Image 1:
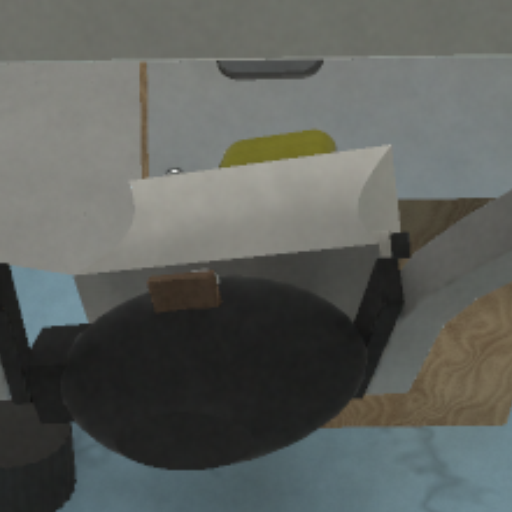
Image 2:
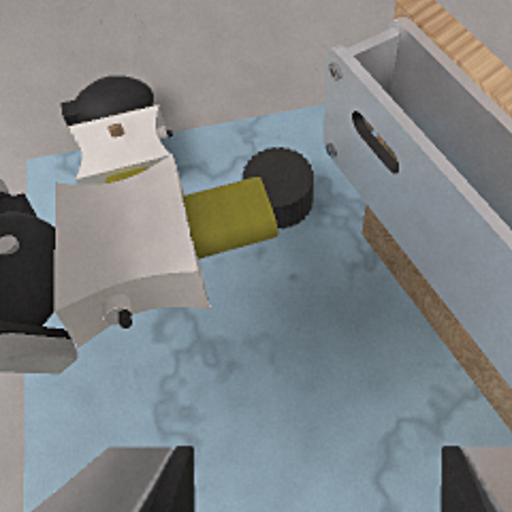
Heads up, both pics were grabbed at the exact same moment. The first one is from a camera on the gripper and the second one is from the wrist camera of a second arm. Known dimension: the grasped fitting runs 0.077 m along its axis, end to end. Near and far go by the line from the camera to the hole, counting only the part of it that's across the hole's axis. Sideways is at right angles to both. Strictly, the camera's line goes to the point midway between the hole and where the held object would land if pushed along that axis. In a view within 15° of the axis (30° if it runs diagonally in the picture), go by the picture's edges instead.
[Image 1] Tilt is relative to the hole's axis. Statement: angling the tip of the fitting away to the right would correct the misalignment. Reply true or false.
false

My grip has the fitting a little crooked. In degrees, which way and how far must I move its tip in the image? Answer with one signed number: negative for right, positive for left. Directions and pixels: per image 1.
14°

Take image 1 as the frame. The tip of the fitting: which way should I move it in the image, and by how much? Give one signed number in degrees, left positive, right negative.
14°

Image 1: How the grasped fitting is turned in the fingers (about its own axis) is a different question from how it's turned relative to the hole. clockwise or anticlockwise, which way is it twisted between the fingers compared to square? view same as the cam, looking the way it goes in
anticlockwise

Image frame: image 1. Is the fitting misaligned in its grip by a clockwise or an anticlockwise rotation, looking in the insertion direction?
Anticlockwise

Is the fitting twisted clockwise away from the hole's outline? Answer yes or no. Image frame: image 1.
No

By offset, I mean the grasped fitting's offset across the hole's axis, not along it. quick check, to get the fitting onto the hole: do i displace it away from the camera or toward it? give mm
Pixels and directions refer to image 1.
toward the camera, 5.2 mm

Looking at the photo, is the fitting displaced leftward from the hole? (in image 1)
Yes
